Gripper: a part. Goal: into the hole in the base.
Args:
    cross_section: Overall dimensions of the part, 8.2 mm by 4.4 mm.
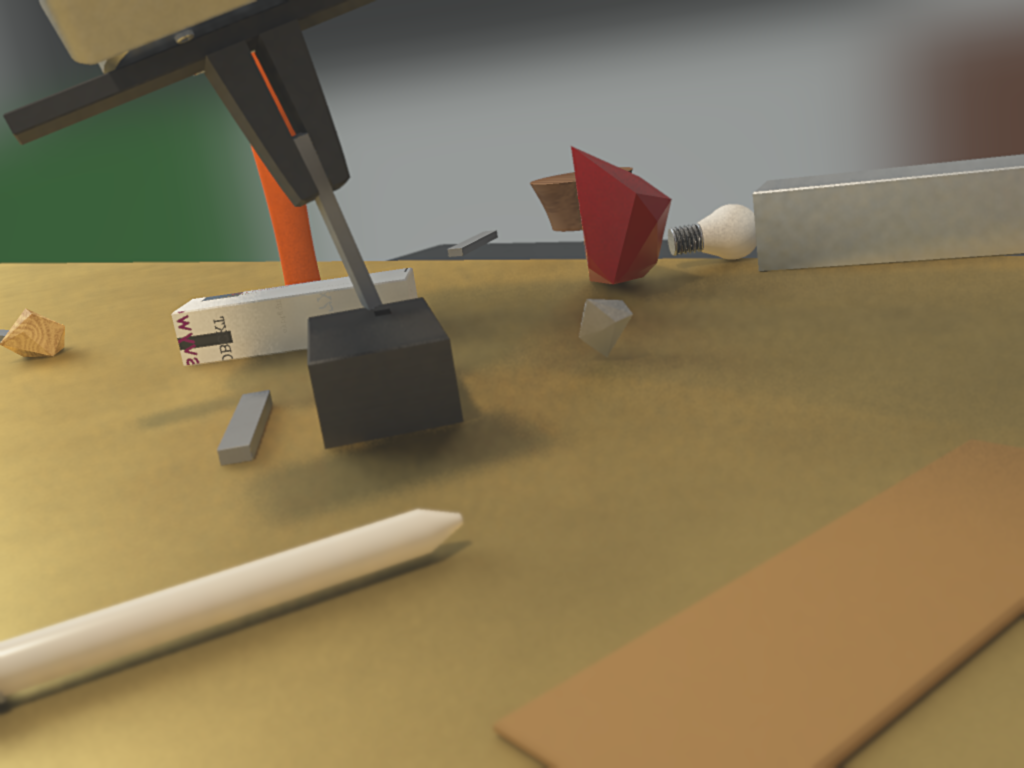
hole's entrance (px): (382, 312)
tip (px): (372, 305)
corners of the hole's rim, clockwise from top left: (373, 311), (389, 308), (391, 313), (375, 316)
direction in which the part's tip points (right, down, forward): [0.34, 0.86, 0.39]
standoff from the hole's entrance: 2.0 mm
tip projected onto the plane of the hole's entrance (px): (373, 311)
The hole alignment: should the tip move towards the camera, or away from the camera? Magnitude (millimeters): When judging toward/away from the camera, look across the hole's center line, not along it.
3.9 mm towards
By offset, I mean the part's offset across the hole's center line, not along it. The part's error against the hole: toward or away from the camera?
Away
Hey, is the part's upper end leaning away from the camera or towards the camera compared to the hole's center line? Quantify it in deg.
6° towards
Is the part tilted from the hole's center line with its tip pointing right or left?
right
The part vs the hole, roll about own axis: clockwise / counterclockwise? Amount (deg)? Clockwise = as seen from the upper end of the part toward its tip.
13° counterclockwise
